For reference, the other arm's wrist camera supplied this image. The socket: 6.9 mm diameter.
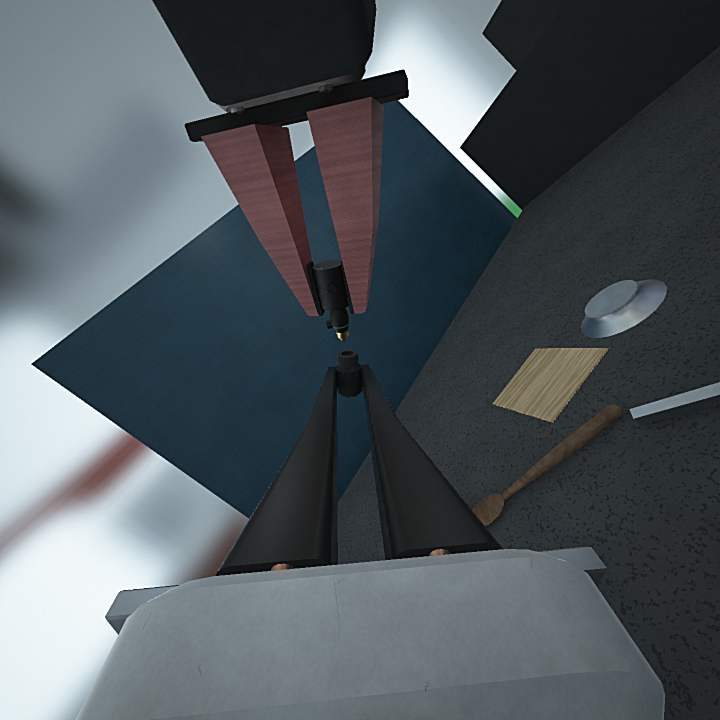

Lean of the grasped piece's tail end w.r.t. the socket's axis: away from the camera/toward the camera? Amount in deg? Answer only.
toward, 10°

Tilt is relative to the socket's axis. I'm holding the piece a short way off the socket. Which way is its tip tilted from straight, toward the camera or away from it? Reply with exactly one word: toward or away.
away

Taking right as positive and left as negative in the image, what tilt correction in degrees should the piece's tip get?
-7°

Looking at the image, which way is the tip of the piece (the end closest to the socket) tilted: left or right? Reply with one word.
right

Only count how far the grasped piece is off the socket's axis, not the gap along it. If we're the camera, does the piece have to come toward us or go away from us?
toward us

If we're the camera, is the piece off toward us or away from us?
away from us

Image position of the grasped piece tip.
[344, 339]

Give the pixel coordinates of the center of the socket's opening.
[347, 353]

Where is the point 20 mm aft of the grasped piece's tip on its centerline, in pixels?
[337, 307]

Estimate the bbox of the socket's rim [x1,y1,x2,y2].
[341, 351, 353, 355]

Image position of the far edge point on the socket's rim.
[347, 351]

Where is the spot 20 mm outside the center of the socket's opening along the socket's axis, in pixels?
[345, 318]

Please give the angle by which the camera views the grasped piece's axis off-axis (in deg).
61°

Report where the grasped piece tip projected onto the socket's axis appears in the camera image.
[346, 343]

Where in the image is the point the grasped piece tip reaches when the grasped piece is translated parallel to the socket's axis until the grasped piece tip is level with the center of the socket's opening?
[344, 349]

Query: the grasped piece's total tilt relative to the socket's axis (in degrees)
12°
